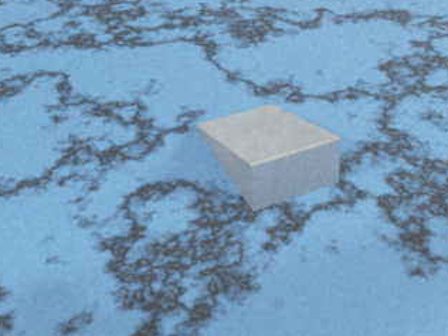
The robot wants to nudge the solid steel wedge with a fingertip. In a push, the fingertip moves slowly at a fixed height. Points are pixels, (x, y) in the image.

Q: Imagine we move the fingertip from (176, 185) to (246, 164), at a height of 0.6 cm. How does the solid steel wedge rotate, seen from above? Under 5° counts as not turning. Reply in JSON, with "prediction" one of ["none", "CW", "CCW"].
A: {"prediction": "none"}
